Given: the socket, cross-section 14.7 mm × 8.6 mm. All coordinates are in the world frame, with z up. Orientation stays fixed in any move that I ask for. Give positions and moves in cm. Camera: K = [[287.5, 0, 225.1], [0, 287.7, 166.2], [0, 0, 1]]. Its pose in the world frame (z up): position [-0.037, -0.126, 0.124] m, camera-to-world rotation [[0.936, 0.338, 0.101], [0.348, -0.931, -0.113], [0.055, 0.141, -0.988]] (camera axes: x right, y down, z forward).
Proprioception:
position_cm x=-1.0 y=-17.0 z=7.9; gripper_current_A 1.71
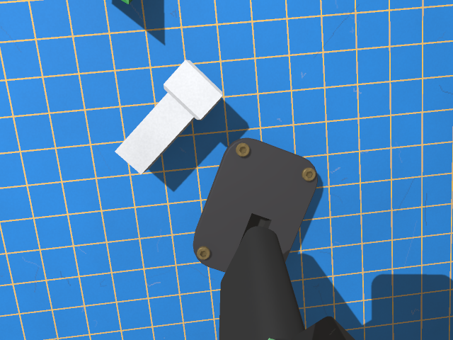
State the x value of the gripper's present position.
-1.0
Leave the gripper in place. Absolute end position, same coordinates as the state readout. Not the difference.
x=-1.0 y=-17.0 z=7.9
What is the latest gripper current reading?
1.71 A
